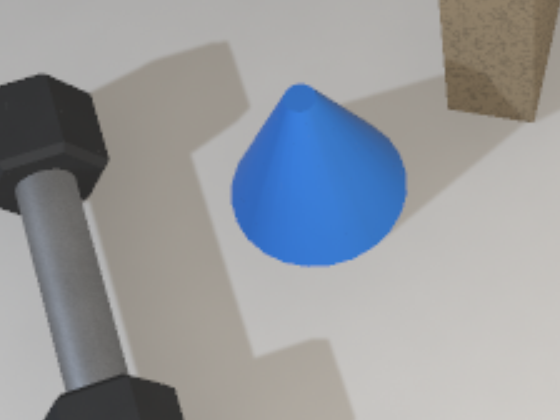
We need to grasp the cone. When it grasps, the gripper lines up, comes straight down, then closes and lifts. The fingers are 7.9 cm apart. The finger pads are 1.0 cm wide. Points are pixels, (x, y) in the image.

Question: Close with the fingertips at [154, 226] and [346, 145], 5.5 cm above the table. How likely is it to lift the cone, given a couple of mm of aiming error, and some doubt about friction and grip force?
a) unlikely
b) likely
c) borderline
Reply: a
